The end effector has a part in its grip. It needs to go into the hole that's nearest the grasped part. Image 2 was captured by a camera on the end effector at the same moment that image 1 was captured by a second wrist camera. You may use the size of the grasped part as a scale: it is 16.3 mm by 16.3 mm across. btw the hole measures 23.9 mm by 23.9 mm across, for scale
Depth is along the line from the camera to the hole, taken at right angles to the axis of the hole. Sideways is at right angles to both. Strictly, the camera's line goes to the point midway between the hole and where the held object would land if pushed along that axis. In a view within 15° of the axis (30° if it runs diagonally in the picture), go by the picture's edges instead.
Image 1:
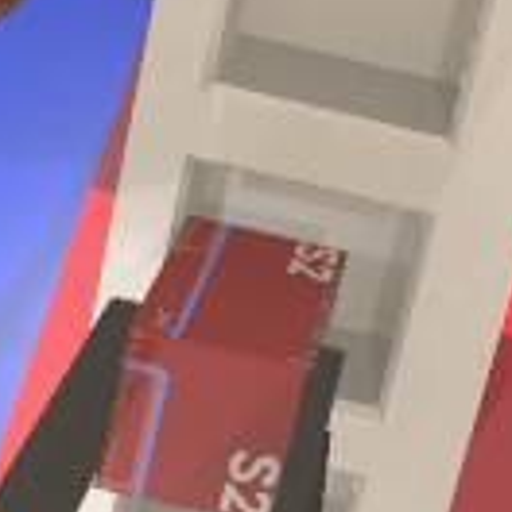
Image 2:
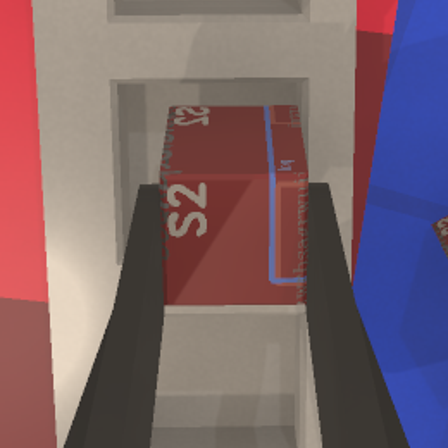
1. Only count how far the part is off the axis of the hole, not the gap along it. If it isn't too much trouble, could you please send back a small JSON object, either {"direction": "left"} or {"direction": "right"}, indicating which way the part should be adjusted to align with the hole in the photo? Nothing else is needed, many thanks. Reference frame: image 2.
{"direction": "left"}
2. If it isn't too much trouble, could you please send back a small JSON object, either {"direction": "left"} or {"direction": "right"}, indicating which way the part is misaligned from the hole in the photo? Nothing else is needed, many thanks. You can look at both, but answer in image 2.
{"direction": "right"}
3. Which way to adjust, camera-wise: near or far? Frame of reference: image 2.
Far.
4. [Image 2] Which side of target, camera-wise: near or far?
Near.
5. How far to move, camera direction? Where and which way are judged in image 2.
2 mm away from the camera.
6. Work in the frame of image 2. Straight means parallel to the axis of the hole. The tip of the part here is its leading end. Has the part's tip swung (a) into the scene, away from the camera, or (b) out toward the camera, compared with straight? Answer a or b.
b
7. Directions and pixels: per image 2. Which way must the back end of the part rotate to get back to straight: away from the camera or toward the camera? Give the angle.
Toward the camera, 5.3°
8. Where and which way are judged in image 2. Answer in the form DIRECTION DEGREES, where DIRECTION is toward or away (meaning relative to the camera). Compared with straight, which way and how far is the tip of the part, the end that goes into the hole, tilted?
toward 5.3
